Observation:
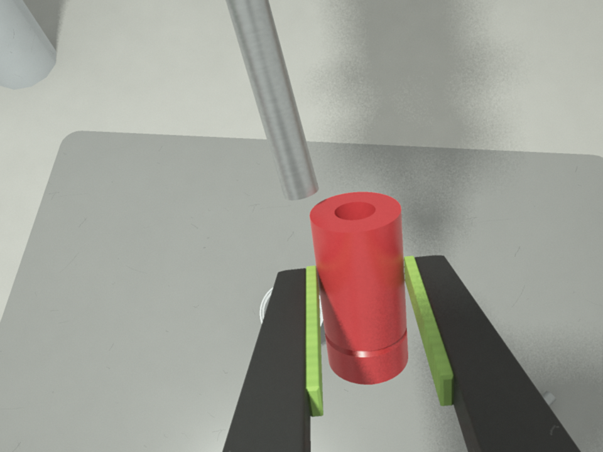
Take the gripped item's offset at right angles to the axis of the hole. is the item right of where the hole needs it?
no
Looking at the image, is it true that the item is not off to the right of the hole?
Yes
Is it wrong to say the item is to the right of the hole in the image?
Yes
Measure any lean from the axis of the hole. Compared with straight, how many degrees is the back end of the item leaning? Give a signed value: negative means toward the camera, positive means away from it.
+2°
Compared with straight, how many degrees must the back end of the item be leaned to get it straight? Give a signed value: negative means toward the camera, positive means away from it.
-2°
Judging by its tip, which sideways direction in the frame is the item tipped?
Right
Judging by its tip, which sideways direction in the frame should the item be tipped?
Left
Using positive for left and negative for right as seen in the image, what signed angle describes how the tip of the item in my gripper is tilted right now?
-8°
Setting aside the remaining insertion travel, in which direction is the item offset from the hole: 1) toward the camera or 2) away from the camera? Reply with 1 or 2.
2
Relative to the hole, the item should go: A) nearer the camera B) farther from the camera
A
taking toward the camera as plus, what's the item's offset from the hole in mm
-4.4 mm
